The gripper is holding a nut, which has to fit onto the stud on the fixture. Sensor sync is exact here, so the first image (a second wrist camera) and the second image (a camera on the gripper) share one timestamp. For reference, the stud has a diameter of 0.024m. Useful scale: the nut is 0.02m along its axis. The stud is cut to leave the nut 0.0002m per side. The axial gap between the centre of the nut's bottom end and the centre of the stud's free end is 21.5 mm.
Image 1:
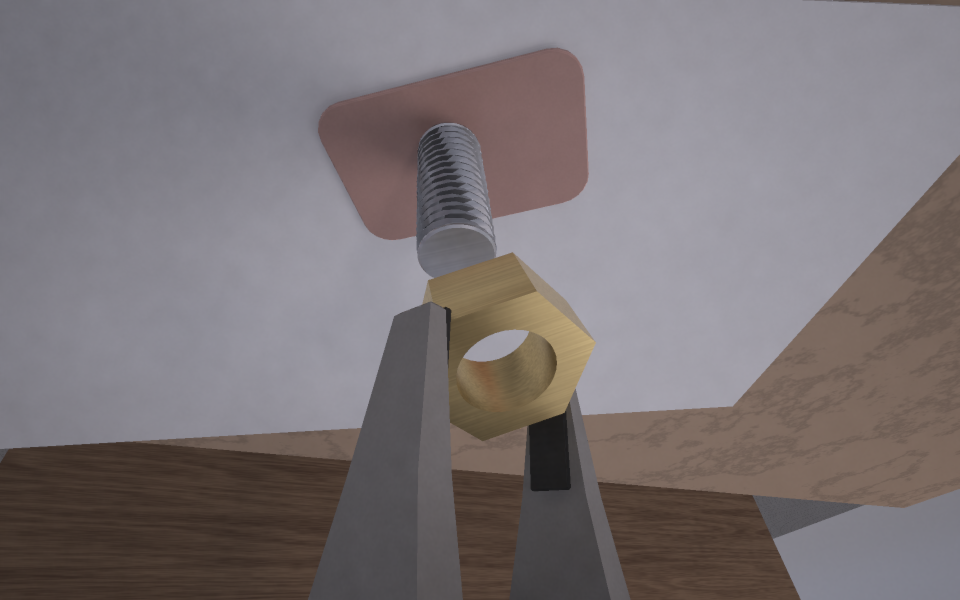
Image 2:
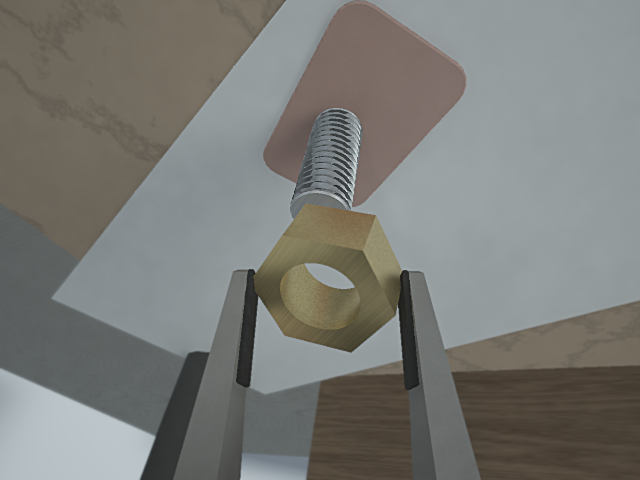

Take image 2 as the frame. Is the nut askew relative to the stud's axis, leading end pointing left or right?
Right
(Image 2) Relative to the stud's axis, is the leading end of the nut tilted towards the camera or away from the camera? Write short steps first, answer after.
If it were straight, the nut would be seen about 52° from end-on
It's seen about 37° from end-on
Its back end leans 52 - 37 = 15° towards the camera, so its leading end points away from the camera
Final answer: Away
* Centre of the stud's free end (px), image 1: (457, 256)
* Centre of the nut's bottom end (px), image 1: (488, 325)
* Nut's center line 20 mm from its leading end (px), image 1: (507, 371)
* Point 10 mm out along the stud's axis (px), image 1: (459, 281)
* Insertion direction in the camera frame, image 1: [-0.09, -0.74, 0.66]
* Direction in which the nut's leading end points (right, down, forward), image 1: [-0.21, -0.50, 0.84]
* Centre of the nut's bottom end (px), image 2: (336, 259)
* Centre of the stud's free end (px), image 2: (319, 214)
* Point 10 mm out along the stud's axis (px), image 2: (315, 234)
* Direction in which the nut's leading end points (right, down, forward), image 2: [0.29, -0.51, 0.81]
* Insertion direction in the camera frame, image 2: [0.15, -0.75, 0.65]
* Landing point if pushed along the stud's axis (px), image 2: (343, 214)
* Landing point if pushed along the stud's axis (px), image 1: (481, 269)
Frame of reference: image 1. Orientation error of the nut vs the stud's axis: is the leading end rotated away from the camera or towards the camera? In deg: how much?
Away, 17 degrees
